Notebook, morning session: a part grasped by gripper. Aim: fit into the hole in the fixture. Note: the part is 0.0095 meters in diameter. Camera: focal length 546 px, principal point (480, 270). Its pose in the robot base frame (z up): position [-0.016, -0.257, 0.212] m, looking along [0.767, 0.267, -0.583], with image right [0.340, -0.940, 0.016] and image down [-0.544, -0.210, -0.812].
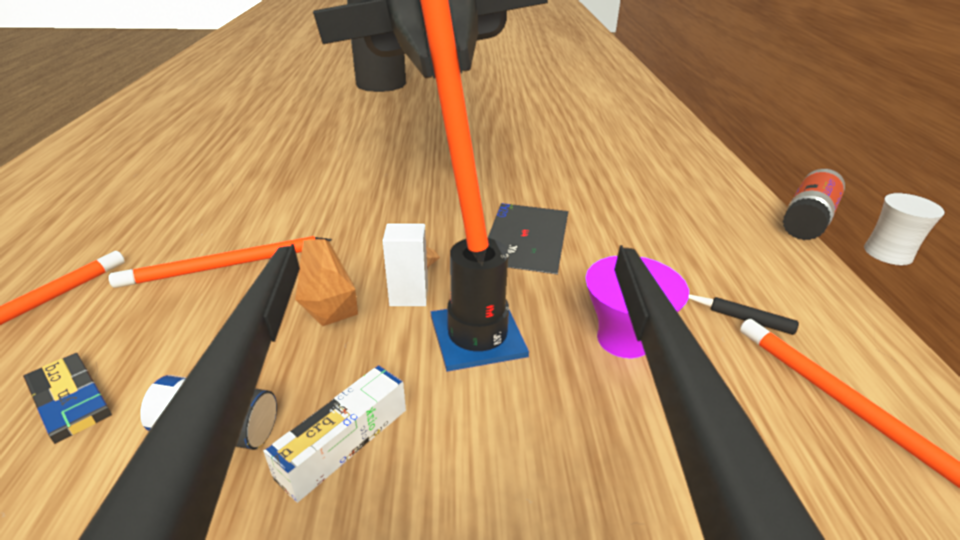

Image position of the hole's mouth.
(479, 252)
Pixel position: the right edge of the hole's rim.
(495, 252)
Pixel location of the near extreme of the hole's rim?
(478, 261)
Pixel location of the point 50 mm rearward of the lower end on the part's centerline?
(464, 169)
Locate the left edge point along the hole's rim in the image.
(463, 252)
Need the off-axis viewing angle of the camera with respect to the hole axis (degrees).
56.1 degrees
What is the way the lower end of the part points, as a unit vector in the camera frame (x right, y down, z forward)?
[0.15, 0.80, 0.59]
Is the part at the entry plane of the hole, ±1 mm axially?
no
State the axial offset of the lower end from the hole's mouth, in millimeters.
5 mm
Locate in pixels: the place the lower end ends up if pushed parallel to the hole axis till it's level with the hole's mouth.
(481, 274)
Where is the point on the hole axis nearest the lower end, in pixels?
(479, 243)
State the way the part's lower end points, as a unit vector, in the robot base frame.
[0.06, -0.15, -0.99]
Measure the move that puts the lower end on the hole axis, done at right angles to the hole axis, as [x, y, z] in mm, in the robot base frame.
[17.4, 7.5, 0.0]
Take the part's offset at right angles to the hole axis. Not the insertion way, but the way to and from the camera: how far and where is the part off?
19 mm too close to the camera
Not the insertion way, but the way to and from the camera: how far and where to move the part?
19 mm farther from the camera
